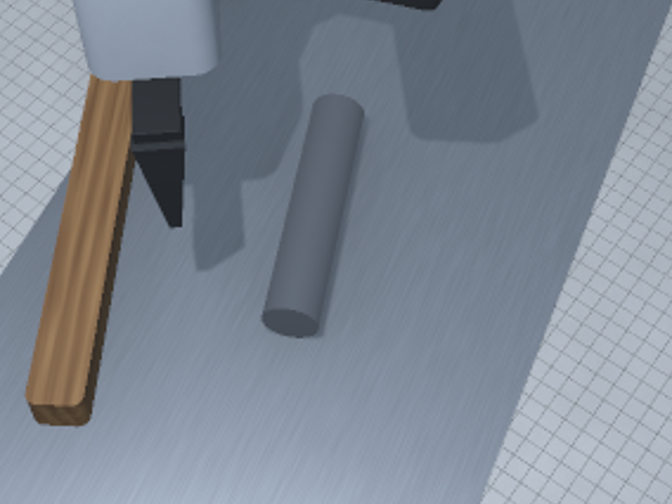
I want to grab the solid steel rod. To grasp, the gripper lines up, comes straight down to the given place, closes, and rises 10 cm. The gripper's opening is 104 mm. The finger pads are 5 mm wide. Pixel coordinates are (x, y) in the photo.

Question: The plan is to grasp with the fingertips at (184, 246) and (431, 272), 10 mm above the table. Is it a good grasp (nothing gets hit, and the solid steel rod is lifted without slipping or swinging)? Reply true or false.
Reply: true
